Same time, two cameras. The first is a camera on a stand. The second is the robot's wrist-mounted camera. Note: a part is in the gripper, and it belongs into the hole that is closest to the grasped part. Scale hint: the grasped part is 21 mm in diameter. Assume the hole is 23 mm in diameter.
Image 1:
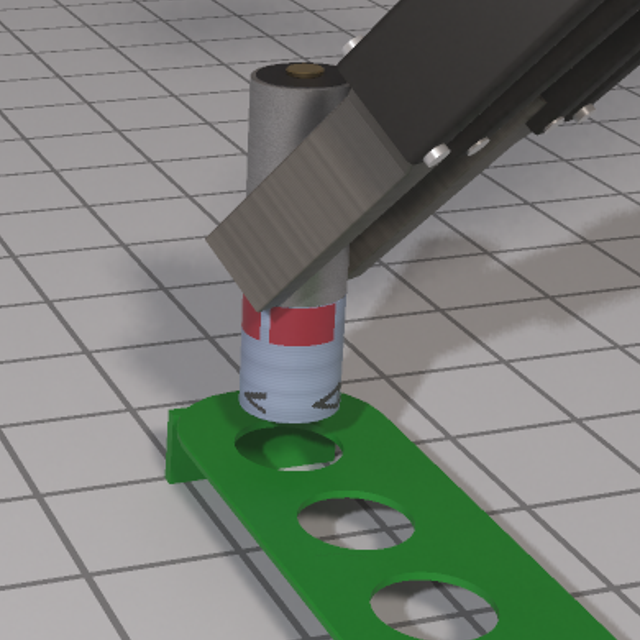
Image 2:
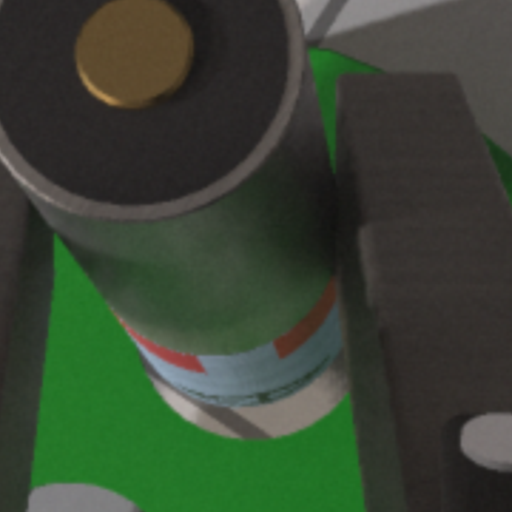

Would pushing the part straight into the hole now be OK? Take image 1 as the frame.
Yes. It's lined up and straight, so push it straight in.
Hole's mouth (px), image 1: (288, 444)
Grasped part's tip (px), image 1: (289, 403)
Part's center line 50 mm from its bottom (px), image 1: (300, 174)
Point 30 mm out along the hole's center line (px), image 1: (299, 315)
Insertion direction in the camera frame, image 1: [-0.01, 0.89, 0.45]
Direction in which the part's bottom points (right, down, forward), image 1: [0.02, 0.91, 0.42]
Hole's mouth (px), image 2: (251, 315)
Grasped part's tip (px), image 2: (240, 291)
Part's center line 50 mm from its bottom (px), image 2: (175, 142)
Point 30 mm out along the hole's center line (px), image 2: (216, 259)
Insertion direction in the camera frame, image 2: [0.17, 0.36, 0.92]
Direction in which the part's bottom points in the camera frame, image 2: [0.16, 0.41, 0.90]
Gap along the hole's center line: 9.7 mm
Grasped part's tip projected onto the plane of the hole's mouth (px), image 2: (250, 307)
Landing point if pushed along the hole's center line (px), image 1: (285, 444)
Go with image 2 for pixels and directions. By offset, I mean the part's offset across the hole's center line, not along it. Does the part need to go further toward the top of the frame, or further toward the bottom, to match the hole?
Further toward the bottom
